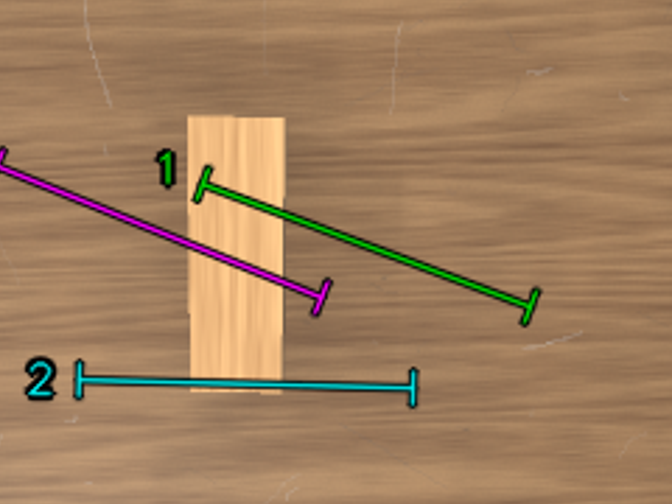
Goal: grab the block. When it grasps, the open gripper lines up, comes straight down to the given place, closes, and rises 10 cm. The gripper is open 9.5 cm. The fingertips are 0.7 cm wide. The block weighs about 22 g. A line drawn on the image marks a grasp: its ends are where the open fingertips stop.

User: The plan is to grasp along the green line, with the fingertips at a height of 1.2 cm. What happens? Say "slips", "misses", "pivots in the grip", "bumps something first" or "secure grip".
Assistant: bumps something first
